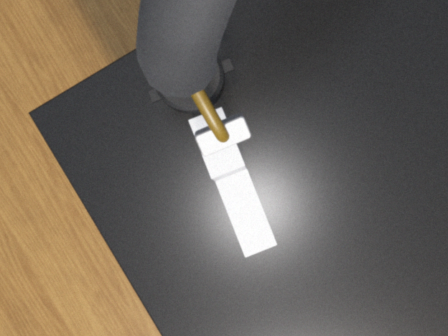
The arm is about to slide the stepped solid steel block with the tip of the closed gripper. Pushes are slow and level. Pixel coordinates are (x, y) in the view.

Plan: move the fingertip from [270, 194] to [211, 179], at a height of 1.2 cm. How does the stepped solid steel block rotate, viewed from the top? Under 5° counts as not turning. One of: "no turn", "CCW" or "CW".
CW
